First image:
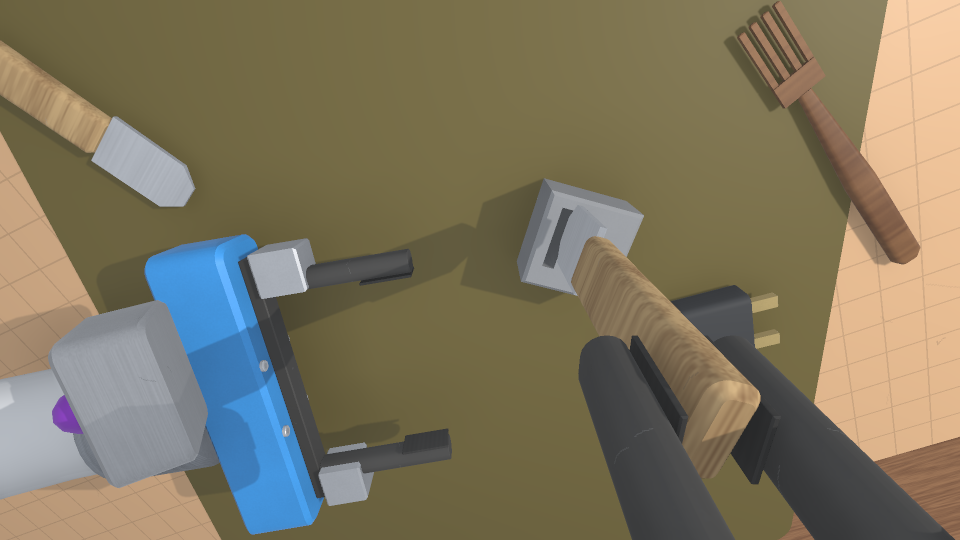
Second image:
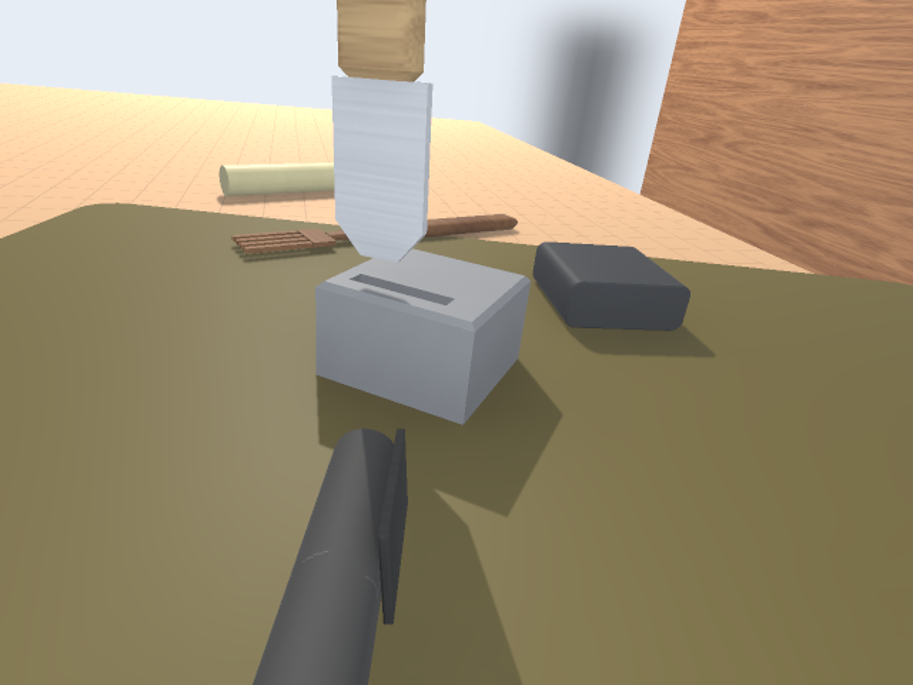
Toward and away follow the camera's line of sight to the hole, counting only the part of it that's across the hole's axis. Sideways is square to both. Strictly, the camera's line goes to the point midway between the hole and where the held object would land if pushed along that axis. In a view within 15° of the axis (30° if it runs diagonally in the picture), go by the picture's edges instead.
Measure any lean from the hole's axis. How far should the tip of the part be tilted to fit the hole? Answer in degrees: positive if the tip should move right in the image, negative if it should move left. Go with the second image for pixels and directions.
-2°
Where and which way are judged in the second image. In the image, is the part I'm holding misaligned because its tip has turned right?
Yes
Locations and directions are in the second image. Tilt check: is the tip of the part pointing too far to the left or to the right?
right
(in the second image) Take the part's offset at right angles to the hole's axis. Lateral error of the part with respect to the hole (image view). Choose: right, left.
Left
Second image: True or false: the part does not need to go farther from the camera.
True
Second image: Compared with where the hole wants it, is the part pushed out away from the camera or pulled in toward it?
Pushed out
